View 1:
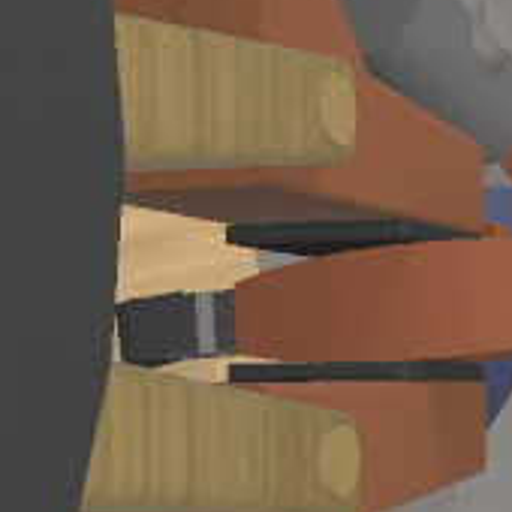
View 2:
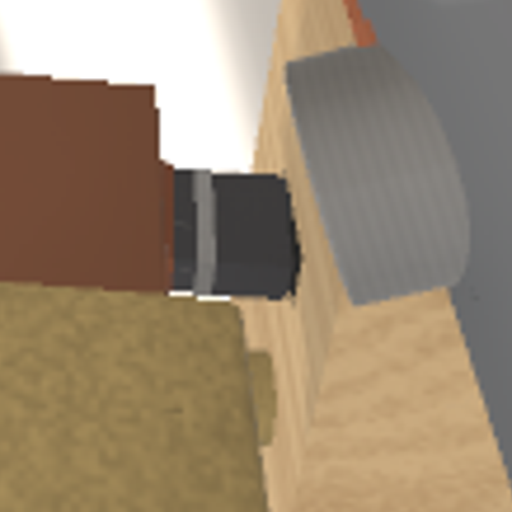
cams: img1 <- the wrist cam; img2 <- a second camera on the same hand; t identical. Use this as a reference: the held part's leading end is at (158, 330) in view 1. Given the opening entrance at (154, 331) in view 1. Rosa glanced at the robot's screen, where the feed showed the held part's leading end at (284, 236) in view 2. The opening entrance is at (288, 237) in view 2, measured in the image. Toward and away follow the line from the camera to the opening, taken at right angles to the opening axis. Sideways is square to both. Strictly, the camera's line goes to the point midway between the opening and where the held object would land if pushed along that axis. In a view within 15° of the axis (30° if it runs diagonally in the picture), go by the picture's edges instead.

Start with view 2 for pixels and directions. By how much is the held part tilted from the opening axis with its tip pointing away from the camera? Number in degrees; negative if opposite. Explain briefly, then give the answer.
If it were straight, the held part would be seen about 78° from end-on
It's seen about 81° from end-on
Its back end leans 81 - 78 = 3° farther from the camera, so its tip points closer to the camera
Final answer: -3
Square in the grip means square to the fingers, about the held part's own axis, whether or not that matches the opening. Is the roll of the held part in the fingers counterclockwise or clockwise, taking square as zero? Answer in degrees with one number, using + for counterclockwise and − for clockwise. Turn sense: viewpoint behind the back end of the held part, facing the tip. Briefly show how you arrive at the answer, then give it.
Across its tip, its midline runs from (280, 194) to (289, 282)
Square in the fingers, that would run from (280, 194) to (289, 281)
So it's rolled about 0°
Final answer: 0
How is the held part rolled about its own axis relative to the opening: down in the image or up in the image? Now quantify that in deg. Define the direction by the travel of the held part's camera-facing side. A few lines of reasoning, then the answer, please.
Across its tip, its midline runs from (280, 194) to (289, 282)
Matched to the opening, that would run from (279, 199) to (290, 276)
So it's rolled about 10° down in the image
Final answer: Down, 10°
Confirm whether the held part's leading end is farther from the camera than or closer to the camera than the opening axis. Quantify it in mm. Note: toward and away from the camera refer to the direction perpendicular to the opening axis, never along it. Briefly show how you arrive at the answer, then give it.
View 2: tip at (284, 236), opening at (288, 237)
View 1: tip at (158, 330), opening at (154, 331)
Let g be the gap along the axis, d the offset away from view 2's camera, and s the offset downward in view 2
s ≈ 0.0 mm
In view 2 it looks 0.3 mm out along the axis: 0.98 g + 0.2 d = 0.3
In view 1 it looks -0.1 mm across the axis (down is positive): -0.8 d - 0.6 s = -0.1
Solving: g = 0.3 mm, d = 0.1 mm
Final answer: Farther, 0.1 mm
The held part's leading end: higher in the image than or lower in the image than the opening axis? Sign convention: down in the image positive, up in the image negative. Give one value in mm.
0.0
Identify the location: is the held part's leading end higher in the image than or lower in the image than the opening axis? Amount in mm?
0.0 mm
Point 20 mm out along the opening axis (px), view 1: (369, 321)
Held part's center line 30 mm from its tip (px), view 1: (488, 302)
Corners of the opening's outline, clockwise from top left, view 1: (116, 306), (181, 293), (190, 355), (125, 372)
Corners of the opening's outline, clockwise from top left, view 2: (285, 173), (301, 258), (291, 305), (276, 218)
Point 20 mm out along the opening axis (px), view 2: (60, 220)
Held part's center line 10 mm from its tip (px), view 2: (170, 228)
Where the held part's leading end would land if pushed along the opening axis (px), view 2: (287, 236)
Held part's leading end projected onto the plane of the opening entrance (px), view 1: (155, 330)
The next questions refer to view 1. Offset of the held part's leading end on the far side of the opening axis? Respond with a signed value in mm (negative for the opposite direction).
0.2
